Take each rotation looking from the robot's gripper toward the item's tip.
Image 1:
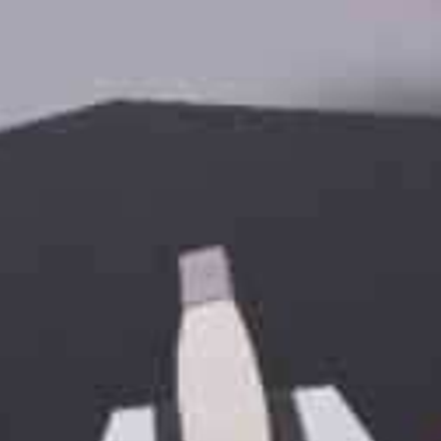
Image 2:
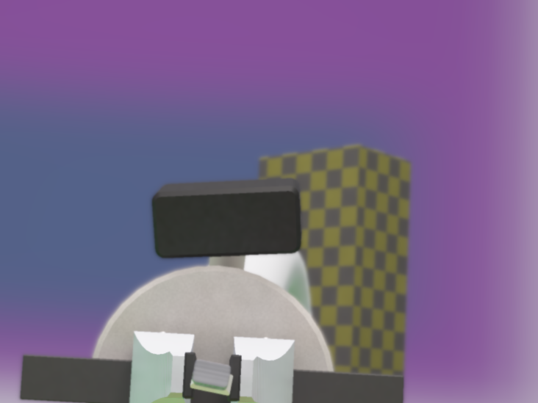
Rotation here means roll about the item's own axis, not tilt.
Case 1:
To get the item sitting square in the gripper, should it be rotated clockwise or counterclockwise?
Clockwise
